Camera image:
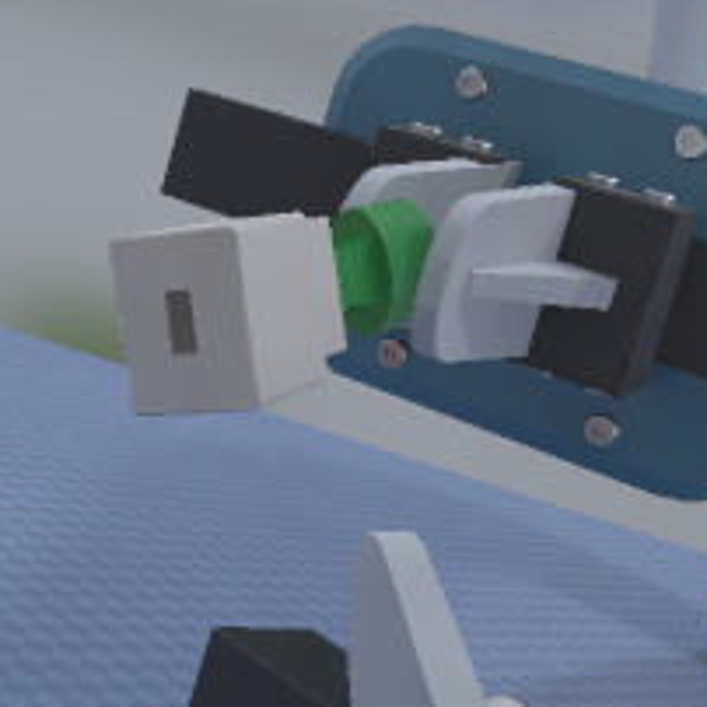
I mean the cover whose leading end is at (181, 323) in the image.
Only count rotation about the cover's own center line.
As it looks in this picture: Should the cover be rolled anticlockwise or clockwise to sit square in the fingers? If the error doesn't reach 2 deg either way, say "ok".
clockwise
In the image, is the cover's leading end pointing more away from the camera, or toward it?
toward
